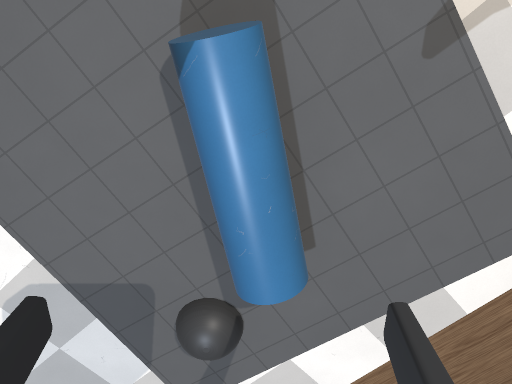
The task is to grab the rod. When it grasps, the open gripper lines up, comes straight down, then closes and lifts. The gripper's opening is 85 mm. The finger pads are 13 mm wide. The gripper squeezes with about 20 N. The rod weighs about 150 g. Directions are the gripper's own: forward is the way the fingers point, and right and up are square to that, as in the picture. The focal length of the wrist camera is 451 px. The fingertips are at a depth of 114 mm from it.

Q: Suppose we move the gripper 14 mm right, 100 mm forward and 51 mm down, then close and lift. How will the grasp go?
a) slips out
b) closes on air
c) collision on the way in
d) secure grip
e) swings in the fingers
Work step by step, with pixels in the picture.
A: Open fingertips: (179, 258) and (349, 260)
Their height above the table: 31 mm
Way in: clear.
The fingers overlap it by 10 mm from their tips.
They meet a corner or a slope.
That's too steep for friction to hold.
Answer: a
